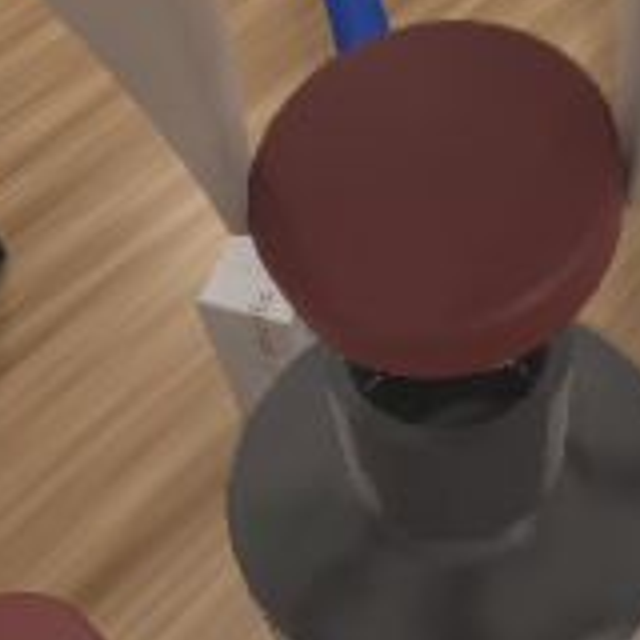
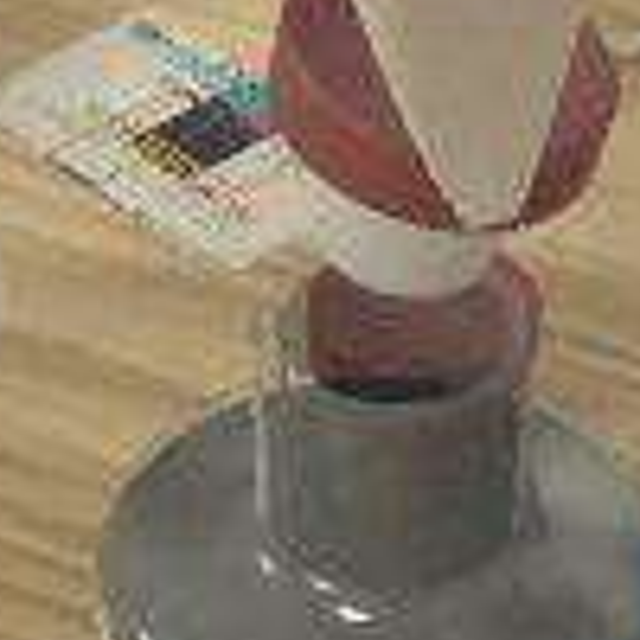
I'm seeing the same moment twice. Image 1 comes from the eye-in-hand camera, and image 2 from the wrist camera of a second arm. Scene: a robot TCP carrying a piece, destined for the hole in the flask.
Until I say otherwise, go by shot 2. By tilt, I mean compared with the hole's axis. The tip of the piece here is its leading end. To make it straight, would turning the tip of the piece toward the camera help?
Yes
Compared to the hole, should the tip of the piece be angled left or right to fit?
Right.
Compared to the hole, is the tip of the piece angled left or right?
Left.
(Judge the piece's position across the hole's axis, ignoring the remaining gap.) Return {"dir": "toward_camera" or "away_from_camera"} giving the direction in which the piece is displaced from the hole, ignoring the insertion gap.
{"dir": "away_from_camera"}
